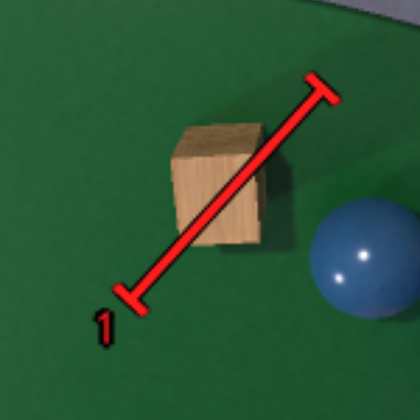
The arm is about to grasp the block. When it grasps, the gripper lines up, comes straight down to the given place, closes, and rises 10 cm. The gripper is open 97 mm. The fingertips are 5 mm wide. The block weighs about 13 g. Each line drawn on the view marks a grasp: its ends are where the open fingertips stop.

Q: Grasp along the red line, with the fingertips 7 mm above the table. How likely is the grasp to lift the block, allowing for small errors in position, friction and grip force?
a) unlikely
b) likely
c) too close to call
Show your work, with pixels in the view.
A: Open fingertips: [130, 299] and [322, 89]
Way in: clear.
The fingers overlap it by 25 mm from their tips.
They meet a corner or a slope.
That's too steep for friction to hold.
Answer: a
